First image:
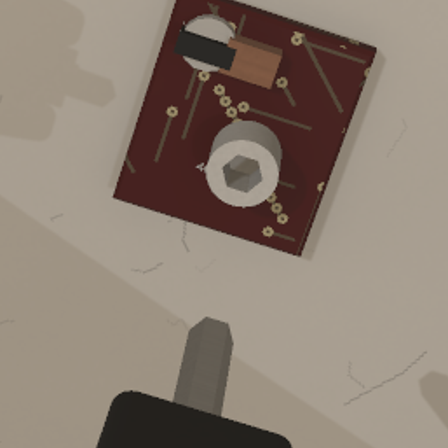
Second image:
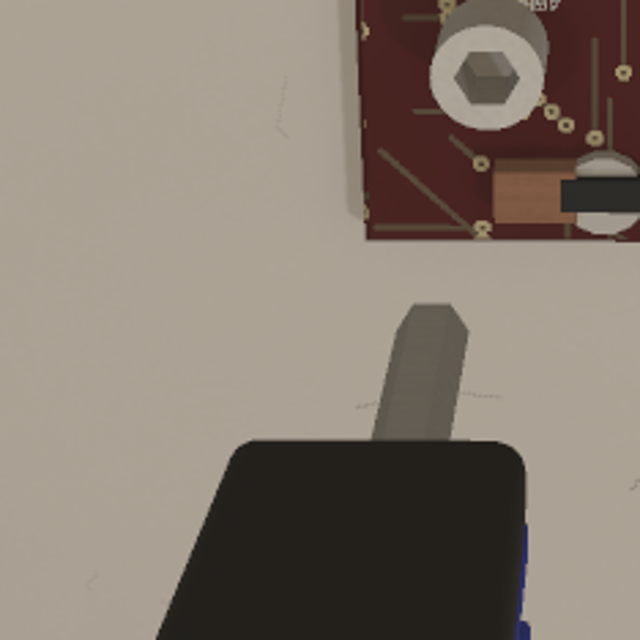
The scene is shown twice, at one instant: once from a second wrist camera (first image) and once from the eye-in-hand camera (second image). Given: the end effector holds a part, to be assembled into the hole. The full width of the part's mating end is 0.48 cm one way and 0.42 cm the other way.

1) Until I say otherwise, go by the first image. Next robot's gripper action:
It's lined up and straight, so guide it straight in.
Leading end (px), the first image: [211, 335]
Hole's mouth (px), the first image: [242, 173]
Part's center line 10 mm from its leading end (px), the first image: [200, 389]
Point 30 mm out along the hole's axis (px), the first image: [219, 286]
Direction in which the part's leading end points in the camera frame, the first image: [0.01, -0.30, 0.95]
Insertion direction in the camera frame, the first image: [0.01, -0.30, 0.95]
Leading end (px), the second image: [433, 328]
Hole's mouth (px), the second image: [486, 78]
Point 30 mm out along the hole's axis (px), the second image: [451, 252]
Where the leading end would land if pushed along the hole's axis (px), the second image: [484, 78]
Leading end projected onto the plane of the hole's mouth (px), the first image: [243, 174]
